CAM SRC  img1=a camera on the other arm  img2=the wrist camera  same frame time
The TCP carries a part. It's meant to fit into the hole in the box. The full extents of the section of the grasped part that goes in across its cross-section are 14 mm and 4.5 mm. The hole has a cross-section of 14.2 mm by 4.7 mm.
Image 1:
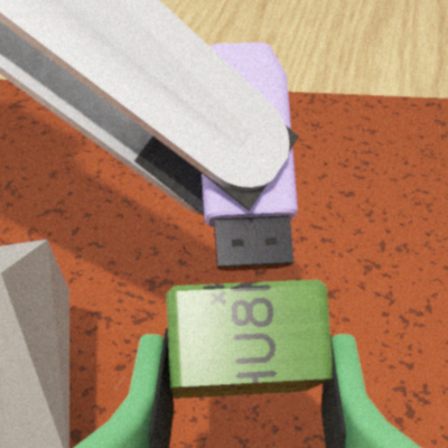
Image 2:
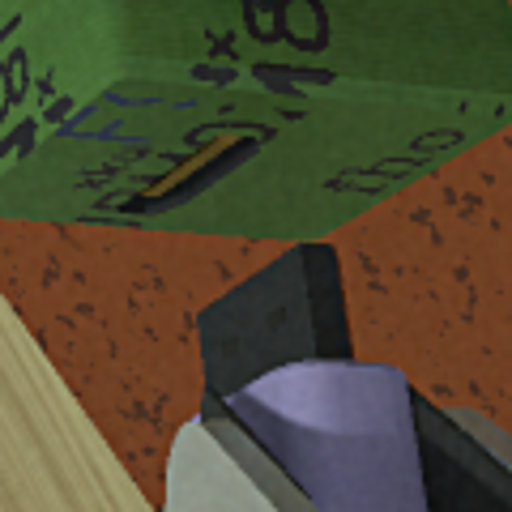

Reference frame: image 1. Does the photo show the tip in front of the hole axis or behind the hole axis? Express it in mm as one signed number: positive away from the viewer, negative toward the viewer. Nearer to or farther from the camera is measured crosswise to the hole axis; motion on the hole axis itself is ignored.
6.7
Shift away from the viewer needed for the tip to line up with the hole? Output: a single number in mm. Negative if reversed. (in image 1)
-6.7
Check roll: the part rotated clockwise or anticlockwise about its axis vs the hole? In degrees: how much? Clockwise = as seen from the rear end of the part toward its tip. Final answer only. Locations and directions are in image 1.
Anticlockwise, 2°
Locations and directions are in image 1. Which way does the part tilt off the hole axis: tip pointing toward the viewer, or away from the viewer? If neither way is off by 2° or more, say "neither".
neither
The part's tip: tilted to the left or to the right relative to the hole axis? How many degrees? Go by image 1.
Right, 1°
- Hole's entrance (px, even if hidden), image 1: (251, 297)
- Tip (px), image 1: (254, 267)
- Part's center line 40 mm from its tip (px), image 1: (238, 59)
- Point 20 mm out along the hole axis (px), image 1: (245, 187)
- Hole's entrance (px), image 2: (192, 176)
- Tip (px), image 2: (273, 279)
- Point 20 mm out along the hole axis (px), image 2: (229, 445)
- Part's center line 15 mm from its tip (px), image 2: (301, 479)
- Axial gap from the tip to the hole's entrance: 6.8 mm
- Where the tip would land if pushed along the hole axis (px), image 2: (260, 191)
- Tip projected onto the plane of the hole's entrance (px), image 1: (257, 304)
